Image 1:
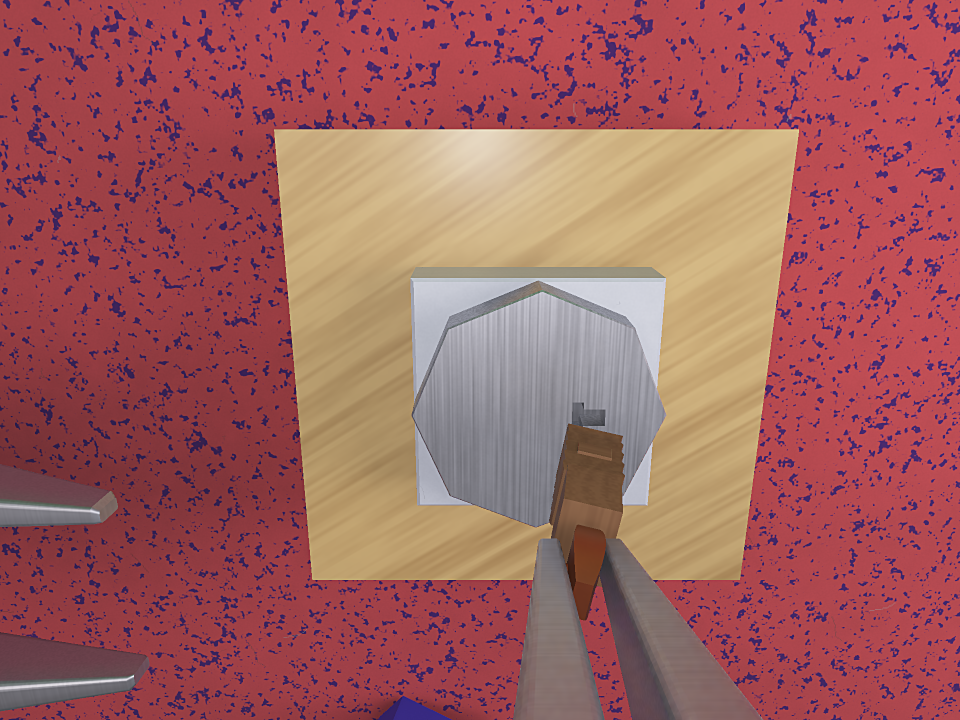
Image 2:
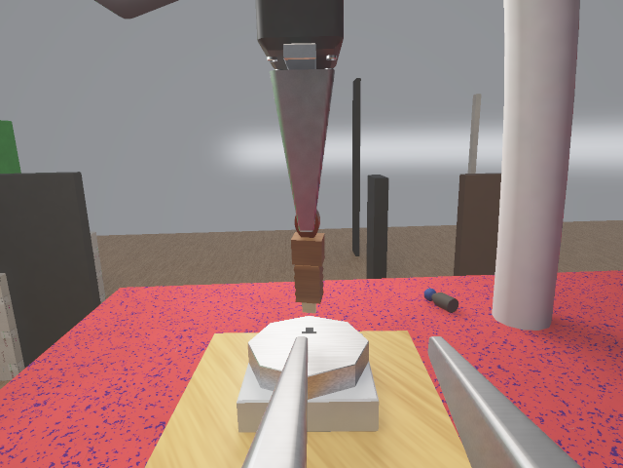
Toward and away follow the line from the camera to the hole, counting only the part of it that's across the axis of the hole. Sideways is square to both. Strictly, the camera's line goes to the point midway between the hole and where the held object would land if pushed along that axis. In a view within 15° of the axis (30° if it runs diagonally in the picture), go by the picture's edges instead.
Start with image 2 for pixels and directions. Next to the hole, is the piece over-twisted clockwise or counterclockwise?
clockwise
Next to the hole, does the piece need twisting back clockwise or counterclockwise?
counterclockwise
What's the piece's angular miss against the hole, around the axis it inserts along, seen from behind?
10 degrees clockwise
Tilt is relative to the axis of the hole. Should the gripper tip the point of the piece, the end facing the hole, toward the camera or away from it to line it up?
Toward the camera
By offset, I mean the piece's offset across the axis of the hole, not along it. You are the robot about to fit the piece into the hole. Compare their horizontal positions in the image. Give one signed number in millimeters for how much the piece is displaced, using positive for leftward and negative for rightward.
-0.7 mm
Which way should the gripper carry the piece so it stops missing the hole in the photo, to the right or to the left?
It should carry it to the left.
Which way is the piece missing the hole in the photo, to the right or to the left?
It's missing it to the right.
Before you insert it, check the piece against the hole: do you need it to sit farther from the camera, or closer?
Farther
